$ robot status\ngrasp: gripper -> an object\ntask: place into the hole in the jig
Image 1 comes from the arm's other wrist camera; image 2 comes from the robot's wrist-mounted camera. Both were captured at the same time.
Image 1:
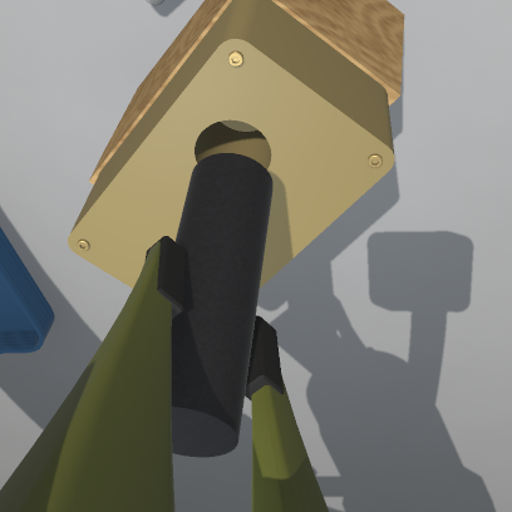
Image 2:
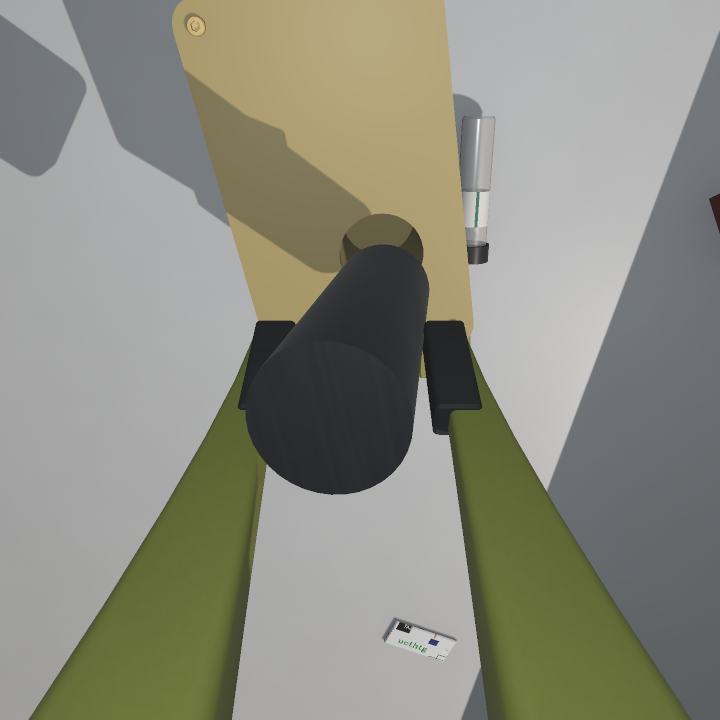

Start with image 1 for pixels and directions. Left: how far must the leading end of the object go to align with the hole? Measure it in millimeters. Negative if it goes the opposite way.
1.6
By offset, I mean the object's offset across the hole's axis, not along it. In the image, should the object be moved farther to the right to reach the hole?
No
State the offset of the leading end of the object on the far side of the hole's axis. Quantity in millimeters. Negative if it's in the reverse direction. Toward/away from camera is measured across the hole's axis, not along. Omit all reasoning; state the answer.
-2.1
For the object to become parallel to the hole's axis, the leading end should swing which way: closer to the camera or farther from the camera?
Farther
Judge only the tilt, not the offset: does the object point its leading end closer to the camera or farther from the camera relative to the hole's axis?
Closer
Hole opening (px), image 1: (232, 154)
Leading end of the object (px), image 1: (232, 183)
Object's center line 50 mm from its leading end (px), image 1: (201, 343)
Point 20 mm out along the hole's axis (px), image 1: (223, 193)
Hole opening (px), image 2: (381, 255)
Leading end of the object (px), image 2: (383, 290)
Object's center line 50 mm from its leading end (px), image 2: (352, 363)
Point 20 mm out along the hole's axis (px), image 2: (384, 284)
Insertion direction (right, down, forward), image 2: [0.00, -0.50, 0.87]
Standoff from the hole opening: 17.4 mm
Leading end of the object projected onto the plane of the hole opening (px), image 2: (381, 264)
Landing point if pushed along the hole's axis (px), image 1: (239, 149)
